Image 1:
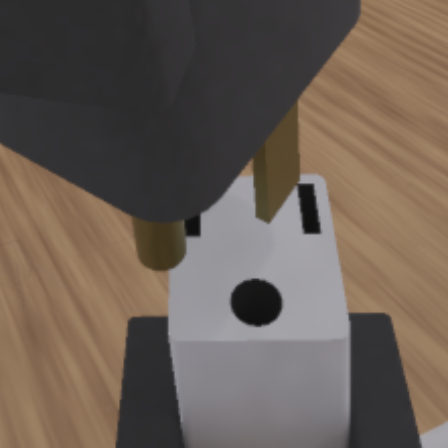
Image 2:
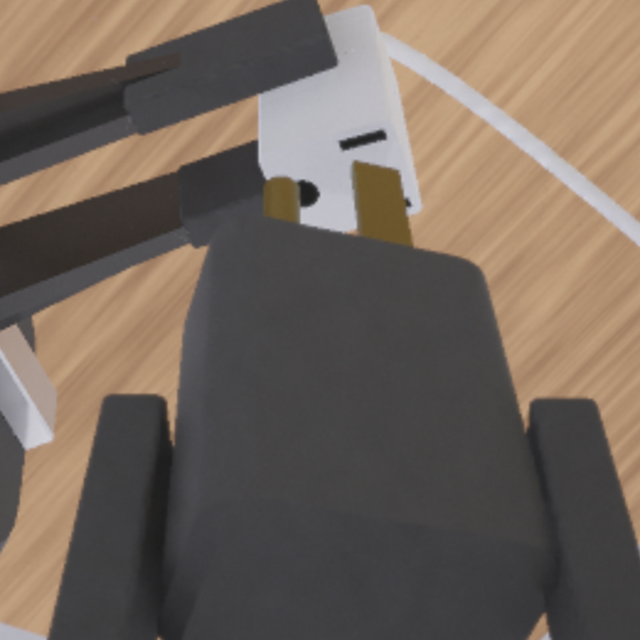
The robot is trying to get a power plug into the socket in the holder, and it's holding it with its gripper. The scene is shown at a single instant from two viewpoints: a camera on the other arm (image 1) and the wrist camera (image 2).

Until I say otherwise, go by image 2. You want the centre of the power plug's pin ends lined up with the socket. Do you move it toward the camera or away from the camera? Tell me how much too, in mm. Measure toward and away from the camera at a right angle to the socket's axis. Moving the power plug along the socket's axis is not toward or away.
away, 4.8 mm

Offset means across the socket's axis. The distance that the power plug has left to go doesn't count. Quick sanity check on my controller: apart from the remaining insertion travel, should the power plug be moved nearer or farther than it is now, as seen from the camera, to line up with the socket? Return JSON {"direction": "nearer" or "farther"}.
{"direction": "farther"}

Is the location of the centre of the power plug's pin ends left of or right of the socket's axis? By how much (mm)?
left, 2.5 mm

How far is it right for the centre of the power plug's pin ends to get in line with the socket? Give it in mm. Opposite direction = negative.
2.5

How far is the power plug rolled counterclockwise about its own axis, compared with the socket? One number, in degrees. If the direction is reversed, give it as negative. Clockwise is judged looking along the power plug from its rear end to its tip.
-33.6

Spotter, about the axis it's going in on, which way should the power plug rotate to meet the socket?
Counterclockwise
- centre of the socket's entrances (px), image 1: (252, 250)
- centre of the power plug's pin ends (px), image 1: (196, 209)
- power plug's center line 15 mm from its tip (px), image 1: (184, 94)
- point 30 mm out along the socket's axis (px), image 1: (237, 19)
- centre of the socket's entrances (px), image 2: (341, 183)
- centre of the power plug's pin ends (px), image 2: (323, 196)
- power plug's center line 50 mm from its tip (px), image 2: (353, 574)
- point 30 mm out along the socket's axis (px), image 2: (358, 356)
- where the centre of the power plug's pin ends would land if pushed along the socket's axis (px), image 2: (320, 158)
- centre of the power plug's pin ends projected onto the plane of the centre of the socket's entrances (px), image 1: (202, 262)
